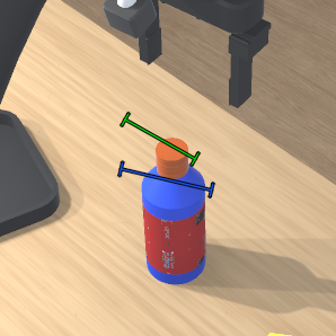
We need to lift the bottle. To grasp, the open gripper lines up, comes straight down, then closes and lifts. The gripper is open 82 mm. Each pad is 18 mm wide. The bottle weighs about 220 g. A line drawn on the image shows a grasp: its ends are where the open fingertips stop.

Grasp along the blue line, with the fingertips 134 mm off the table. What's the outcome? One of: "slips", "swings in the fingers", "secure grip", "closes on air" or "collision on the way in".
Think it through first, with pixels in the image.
Open fingertips: [121, 168] and [211, 190]
Way in: clear.
The fingers overlap it by 18 mm from their tips.
They meet a corner or a slope.
That's too steep for friction to hold.
Answer: slips
